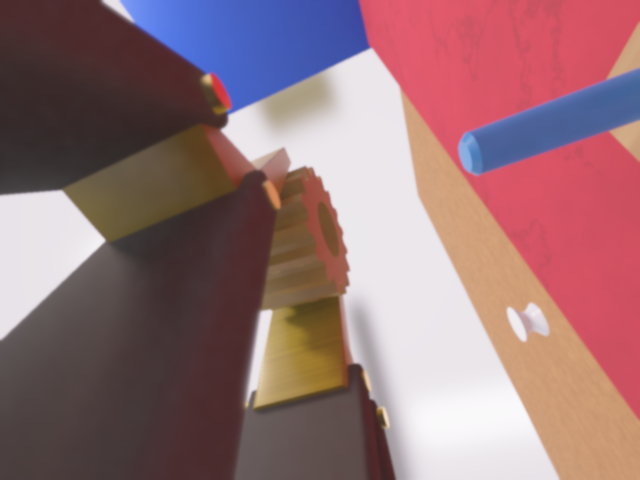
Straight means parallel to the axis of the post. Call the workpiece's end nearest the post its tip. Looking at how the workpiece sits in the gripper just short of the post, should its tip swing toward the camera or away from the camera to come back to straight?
Its tip should swing 4° away from the camera.
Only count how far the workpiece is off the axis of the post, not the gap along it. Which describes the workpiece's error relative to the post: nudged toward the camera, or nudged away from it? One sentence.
It's nudged toward the camera.
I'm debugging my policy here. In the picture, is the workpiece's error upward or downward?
Downward
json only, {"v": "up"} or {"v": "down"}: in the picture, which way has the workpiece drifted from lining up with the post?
{"v": "down"}
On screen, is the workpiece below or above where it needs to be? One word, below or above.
below
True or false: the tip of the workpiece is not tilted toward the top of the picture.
True
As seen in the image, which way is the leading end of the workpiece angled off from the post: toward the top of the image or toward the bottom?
bottom
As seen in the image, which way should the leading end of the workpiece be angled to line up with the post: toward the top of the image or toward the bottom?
top
